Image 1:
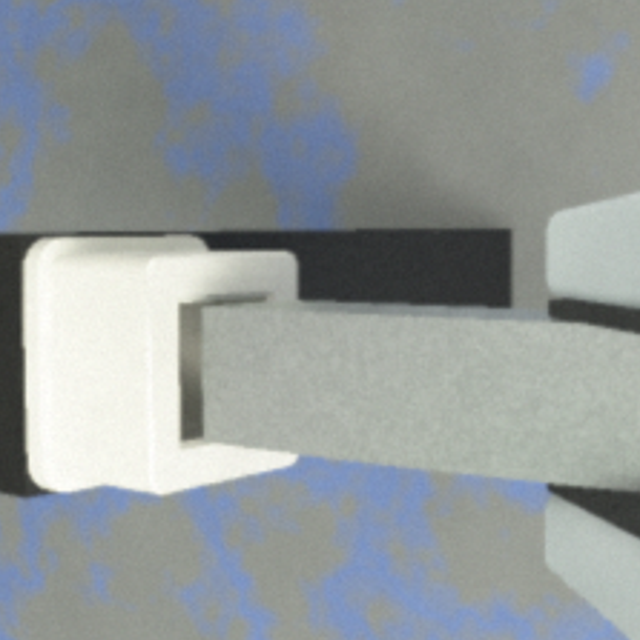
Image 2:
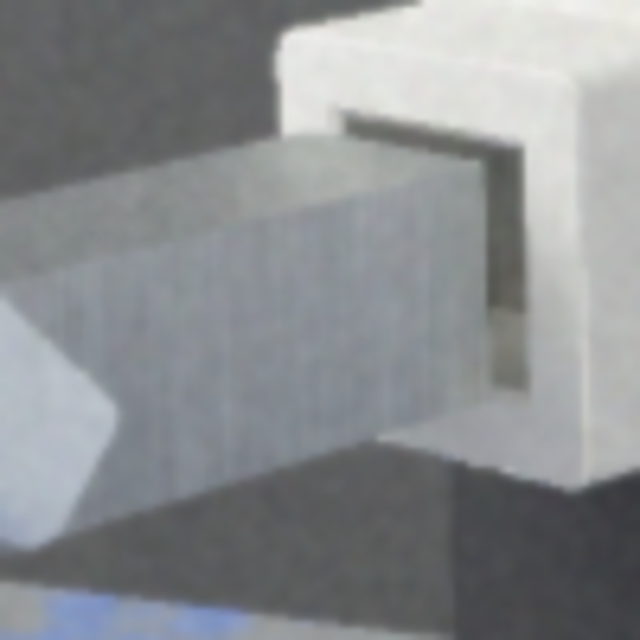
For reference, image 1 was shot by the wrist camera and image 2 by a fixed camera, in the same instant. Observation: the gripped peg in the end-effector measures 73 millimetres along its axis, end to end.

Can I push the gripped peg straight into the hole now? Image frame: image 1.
Yes. It's lined up and straight, so push it straight in.
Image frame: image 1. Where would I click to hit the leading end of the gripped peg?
(240, 368)
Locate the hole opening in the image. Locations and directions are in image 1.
(229, 367)
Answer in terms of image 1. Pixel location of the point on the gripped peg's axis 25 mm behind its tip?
(404, 381)
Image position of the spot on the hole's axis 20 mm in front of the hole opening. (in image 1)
(356, 378)
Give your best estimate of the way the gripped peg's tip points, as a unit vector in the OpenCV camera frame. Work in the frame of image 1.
[-0.85, 0.00, 0.53]
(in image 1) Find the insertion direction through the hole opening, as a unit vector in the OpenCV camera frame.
[-0.85, 0.00, 0.53]
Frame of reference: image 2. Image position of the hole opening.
(425, 254)
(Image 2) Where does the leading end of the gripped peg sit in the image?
(408, 260)
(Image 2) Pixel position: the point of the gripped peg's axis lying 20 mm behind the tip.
(204, 315)
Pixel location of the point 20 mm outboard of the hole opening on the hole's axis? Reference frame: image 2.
(224, 308)
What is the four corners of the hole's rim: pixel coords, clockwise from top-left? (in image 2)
(334, 117), (515, 150), (520, 396), (340, 352)
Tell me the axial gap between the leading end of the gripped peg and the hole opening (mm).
1.9
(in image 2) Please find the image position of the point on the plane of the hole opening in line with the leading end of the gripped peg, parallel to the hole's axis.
(425, 255)
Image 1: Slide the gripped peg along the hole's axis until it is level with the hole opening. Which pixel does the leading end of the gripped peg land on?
(229, 367)
